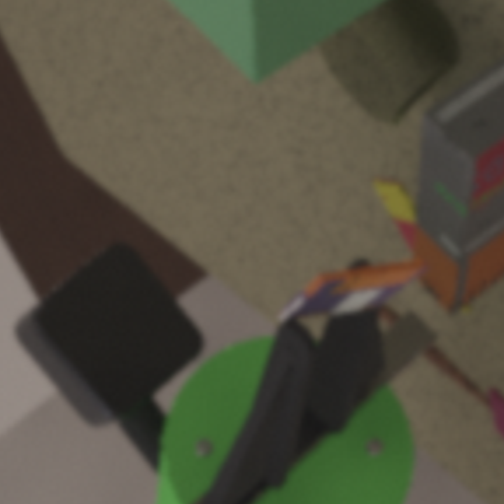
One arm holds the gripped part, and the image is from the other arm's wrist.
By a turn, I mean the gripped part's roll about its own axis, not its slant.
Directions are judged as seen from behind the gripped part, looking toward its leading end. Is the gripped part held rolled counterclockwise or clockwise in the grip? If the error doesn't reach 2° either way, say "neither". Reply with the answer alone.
Counterclockwise
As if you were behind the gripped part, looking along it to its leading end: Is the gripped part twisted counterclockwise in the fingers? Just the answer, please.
Yes
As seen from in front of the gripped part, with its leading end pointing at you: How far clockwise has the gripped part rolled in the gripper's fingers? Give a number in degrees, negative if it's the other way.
+29
